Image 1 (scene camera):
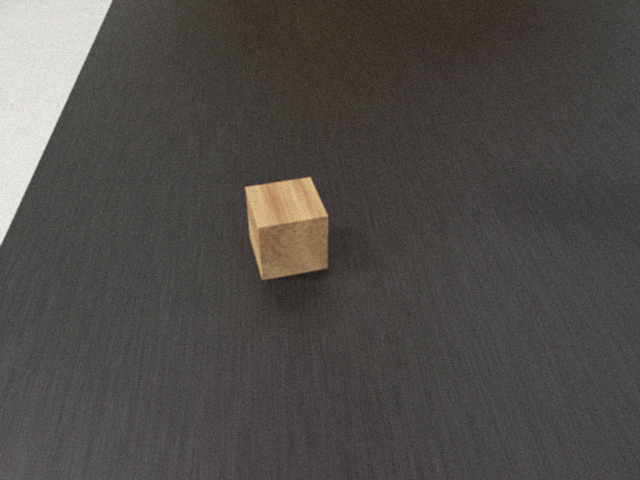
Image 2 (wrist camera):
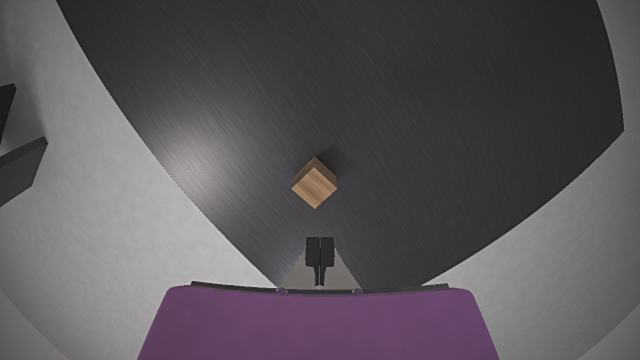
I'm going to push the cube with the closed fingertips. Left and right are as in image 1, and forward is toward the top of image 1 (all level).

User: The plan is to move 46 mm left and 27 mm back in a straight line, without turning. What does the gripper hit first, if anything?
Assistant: Nothing
